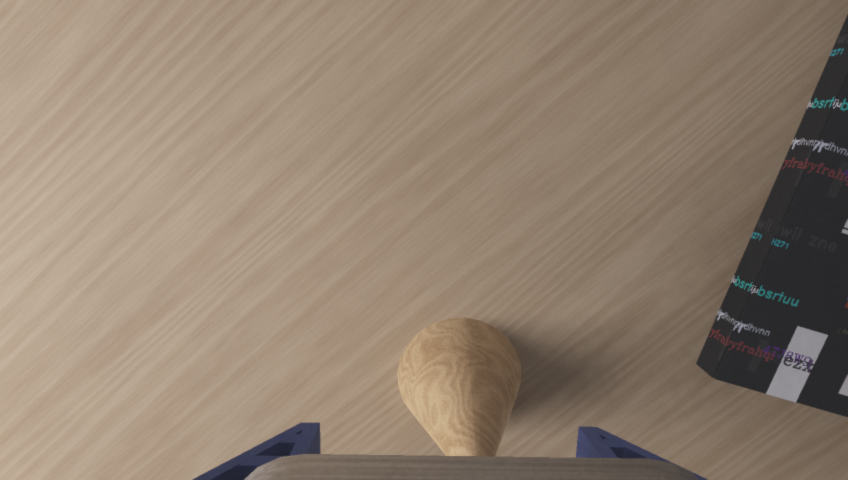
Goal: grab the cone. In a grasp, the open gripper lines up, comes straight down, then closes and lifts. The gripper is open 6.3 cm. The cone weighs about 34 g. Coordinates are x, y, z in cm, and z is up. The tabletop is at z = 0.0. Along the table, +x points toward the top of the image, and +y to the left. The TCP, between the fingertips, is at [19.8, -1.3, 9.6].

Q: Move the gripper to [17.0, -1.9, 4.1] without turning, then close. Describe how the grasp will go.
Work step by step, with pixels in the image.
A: Open fingertips: [366, 423] and [544, 426]
Their height above the table: 4.1 cm
Way in: clear.
The fingers overlap it by 3.1 cm from their tips.
Width at the pads: 2.5 cm
Once gripped, the pads press on it about 20° from head-on.
Weight: about 34 g
Center of mass: [463, 398], 0.1 cm horizontally from the middle of where it's gripped
The pads can hold that.
Answer: It's held firmly, and lifts cleanly.
